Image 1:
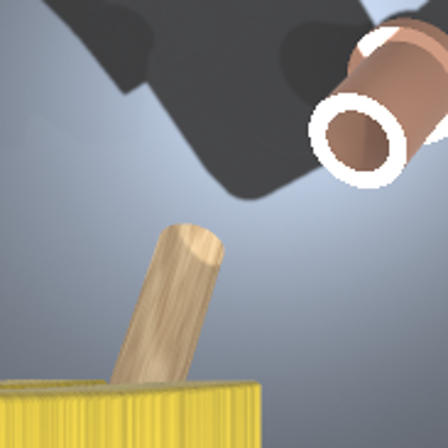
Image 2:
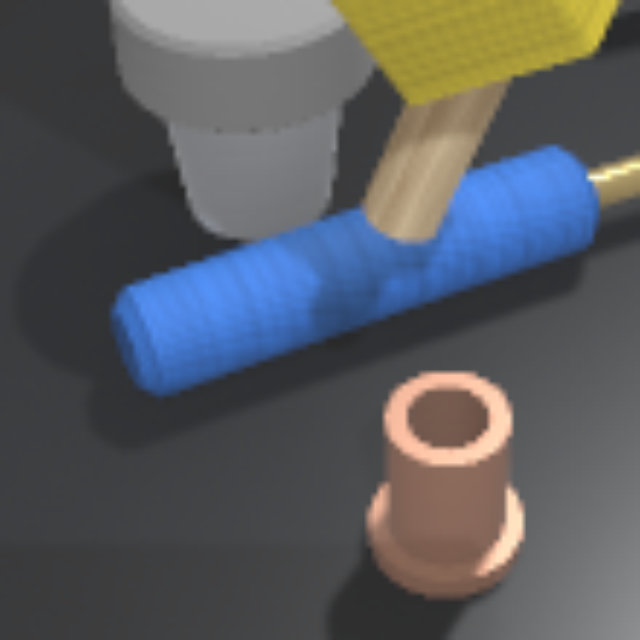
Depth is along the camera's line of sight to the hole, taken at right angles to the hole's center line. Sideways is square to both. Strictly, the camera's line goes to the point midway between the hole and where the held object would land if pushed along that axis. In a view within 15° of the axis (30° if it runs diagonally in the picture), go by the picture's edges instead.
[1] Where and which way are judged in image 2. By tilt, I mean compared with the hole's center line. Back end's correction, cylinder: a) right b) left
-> b

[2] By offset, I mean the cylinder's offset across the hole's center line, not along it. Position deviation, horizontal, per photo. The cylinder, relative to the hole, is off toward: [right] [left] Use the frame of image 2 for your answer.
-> Left

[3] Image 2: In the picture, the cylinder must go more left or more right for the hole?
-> More right

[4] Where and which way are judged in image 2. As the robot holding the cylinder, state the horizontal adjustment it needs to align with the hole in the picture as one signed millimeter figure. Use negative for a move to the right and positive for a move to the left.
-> -5 mm

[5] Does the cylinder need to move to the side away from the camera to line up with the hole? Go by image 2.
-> Yes

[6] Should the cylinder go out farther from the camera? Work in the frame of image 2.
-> Yes
